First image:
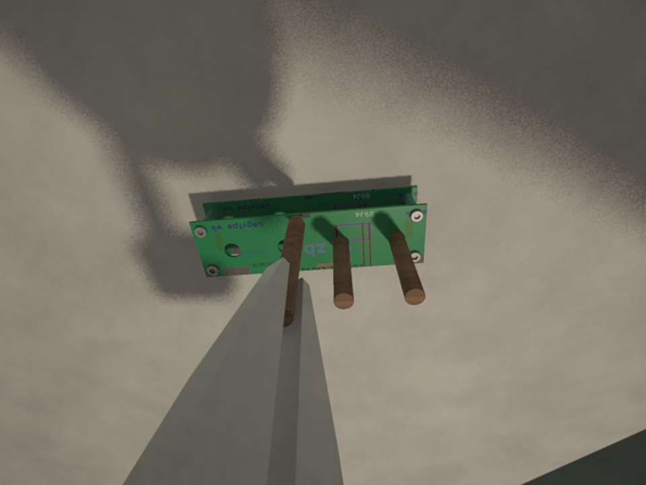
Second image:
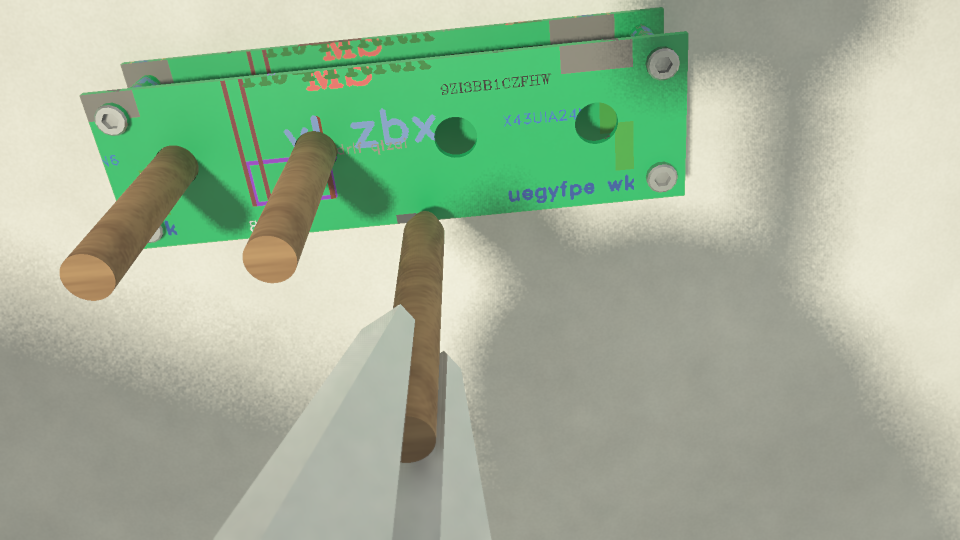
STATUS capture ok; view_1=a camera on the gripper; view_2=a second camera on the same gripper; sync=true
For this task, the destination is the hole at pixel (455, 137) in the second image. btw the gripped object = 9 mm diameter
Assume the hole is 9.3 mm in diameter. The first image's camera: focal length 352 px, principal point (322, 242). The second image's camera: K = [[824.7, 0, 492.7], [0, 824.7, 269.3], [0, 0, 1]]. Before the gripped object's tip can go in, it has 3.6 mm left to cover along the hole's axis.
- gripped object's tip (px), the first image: (297, 220)
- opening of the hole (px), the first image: (286, 246)
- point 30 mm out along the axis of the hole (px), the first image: (279, 279)
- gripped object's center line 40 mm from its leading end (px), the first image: (289, 263)
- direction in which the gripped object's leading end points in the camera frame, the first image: [0.02, -0.52, 0.85]
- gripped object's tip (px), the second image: (425, 222)
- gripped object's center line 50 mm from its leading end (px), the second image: (413, 351)
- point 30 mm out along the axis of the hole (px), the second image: (454, 194)
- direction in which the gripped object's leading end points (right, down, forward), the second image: [-0.03, -0.49, 0.87]
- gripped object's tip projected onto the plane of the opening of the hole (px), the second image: (425, 215)
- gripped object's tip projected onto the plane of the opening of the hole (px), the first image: (297, 217)
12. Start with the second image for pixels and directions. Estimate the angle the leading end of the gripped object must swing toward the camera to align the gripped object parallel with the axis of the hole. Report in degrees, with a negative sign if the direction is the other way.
0
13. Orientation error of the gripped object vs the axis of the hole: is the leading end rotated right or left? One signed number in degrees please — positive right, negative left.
0
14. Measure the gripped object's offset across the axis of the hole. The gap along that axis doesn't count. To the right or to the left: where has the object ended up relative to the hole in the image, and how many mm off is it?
To the left, 6 mm
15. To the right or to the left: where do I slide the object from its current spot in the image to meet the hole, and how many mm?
To the right, 6 mm
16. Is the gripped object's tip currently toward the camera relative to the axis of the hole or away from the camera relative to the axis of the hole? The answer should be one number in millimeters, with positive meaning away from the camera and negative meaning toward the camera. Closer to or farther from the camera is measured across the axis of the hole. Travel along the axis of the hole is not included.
19
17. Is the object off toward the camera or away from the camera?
away from the camera
